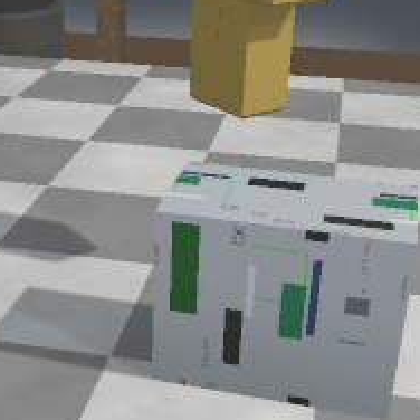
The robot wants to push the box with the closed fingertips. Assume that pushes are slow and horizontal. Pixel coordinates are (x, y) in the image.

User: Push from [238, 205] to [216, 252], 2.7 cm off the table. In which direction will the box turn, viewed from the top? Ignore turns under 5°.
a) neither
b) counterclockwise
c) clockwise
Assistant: b
